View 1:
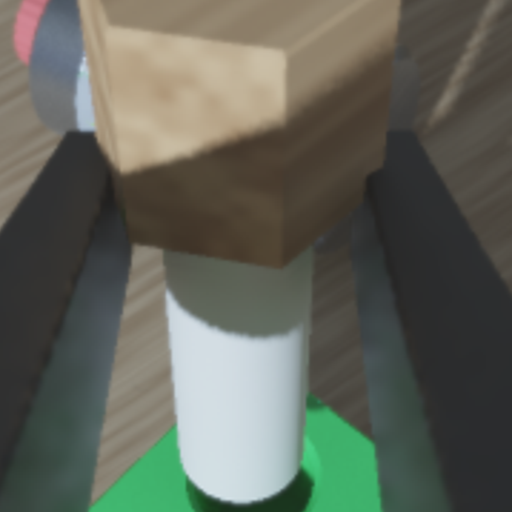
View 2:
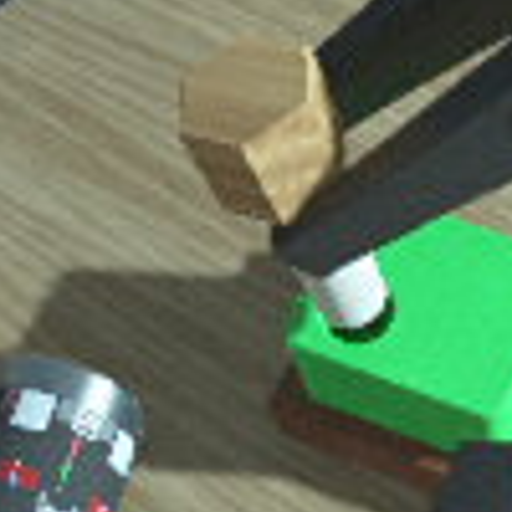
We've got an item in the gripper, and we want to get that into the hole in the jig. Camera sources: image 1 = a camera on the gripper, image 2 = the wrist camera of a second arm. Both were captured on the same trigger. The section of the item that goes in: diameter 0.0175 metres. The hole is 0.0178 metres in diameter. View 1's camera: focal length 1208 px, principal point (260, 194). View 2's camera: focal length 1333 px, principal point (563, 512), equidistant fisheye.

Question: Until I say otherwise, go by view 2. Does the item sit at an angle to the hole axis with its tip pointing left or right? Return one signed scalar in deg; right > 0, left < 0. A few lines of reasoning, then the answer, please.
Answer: Tip at (351, 297)
50 mm back along its center line: (291, 181)
If it were straight, that would be at (320, 182)
The difference has a component of 27.9 px left
At about 4.61 px/mm, that's 27.9 / 4.61 = 6.1 mm
Its back end leans asin(6.1 / 50) = 7° that way, so its tip points right
Answer: 7
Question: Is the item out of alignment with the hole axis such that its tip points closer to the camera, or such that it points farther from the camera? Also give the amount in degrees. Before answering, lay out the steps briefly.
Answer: Tip at (351, 297)
50 mm back along its center line: (291, 181)
If it were straight, that would be at (320, 182)
The difference has a component of 10.1 px farther from the camera
At about 3.67 px/mm, that's 10.1 / 3.67 = 2.8 mm
Its back end leans asin(2.8 / 50) = 3° that way, so its tip points closer to the camera
Answer: closer, 3°
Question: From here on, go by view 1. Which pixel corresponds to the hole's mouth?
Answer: (253, 476)
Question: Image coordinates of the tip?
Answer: (242, 446)
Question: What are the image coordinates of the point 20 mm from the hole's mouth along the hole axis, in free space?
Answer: (243, 412)
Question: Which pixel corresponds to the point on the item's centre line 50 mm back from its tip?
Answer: (237, 199)
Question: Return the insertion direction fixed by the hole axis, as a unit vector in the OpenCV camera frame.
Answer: [0.06, 0.61, 0.79]
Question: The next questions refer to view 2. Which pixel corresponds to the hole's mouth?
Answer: (356, 310)
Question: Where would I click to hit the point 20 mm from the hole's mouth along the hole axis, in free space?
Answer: (345, 270)
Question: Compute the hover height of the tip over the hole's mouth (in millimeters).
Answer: 9.0 mm
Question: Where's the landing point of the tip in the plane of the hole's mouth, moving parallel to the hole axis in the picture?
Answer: (356, 314)
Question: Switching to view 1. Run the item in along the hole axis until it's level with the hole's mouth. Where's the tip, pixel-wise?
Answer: (246, 473)
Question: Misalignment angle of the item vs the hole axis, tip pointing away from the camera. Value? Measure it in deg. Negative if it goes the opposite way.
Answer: -6
